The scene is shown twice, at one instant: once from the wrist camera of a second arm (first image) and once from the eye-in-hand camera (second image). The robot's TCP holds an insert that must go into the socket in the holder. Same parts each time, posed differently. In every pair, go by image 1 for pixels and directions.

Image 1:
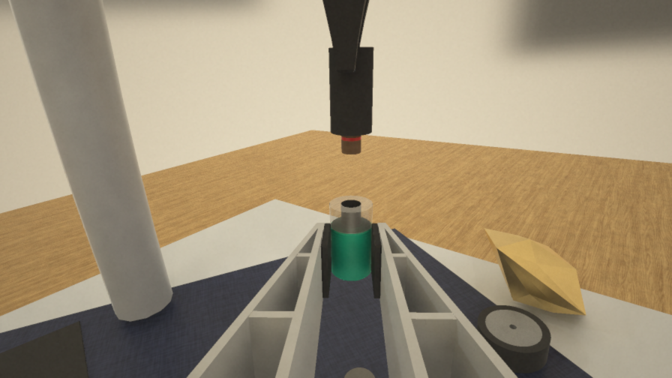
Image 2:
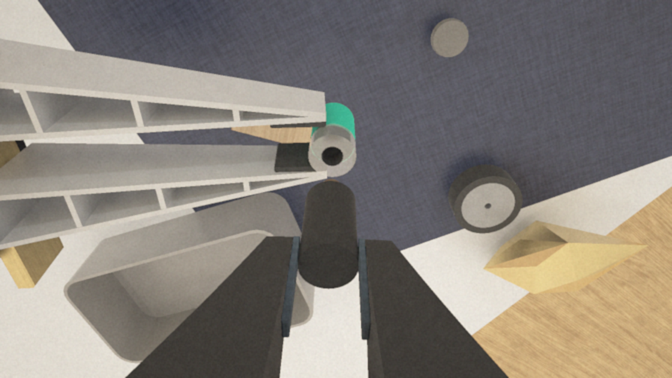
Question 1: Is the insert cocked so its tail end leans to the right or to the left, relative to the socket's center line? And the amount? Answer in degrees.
0 deg
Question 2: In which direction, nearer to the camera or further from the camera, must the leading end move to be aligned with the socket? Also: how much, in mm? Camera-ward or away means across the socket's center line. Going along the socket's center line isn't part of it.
0.0 mm
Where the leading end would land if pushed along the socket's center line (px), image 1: [351, 203]
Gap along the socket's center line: 16.3 mm

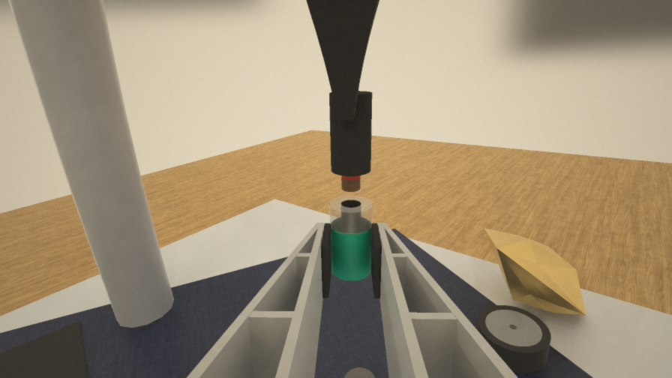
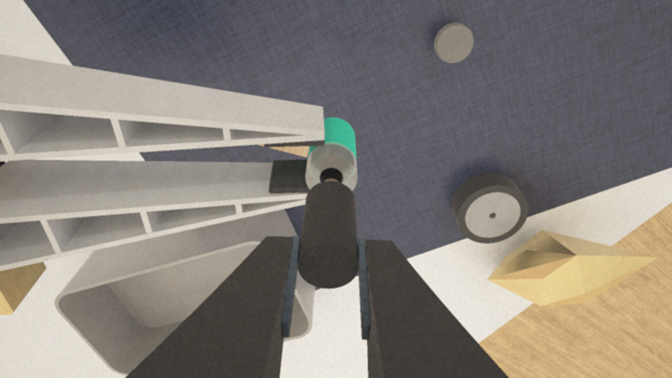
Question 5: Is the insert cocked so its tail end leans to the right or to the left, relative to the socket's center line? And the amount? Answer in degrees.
0 deg
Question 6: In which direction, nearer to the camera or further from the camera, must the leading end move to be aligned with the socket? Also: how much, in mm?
0.0 mm
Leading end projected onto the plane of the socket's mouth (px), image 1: [351, 203]
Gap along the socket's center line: 4.9 mm

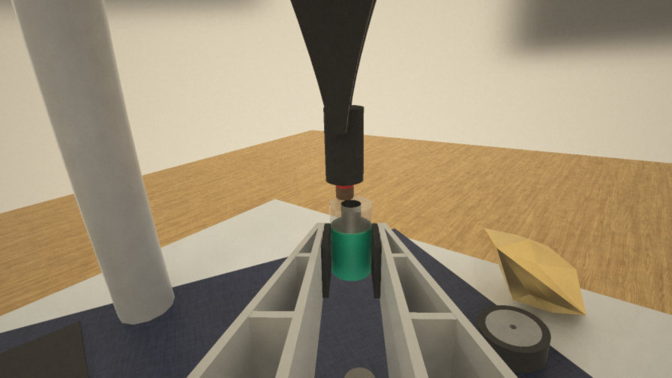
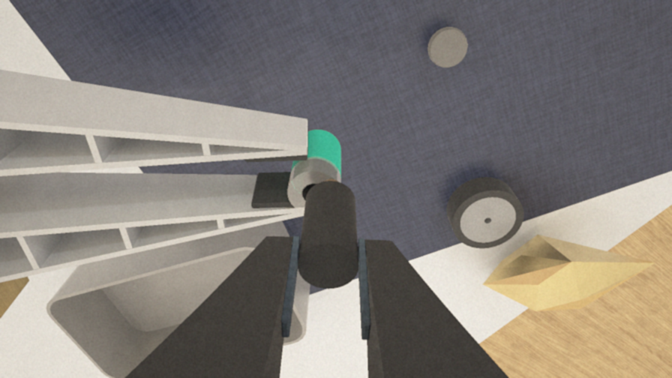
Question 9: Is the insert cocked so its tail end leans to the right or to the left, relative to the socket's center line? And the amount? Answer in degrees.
0 deg
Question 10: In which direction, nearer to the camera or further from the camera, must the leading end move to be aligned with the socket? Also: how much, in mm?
4.3 mm nearer
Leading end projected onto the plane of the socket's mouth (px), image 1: [344, 198]
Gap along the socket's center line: 0.4 mm

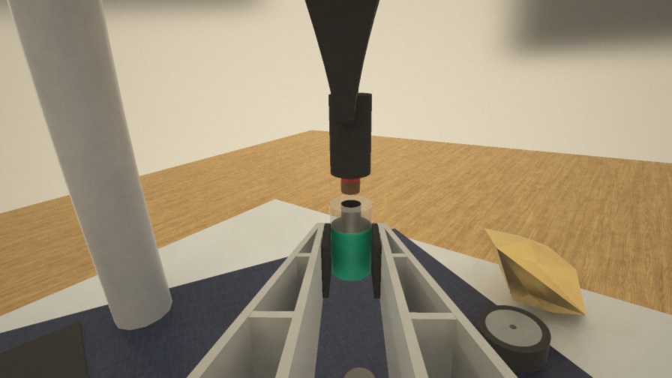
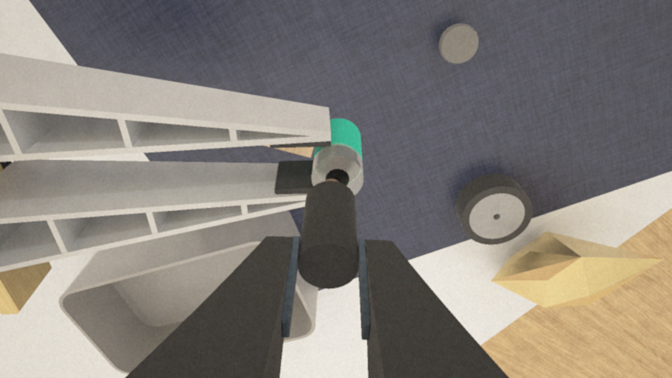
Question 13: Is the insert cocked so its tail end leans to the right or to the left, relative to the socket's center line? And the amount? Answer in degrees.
0 deg
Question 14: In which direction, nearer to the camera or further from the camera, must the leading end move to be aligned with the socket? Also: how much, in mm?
1.5 mm further
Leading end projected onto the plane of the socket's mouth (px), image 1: [350, 205]
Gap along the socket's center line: 4.6 mm
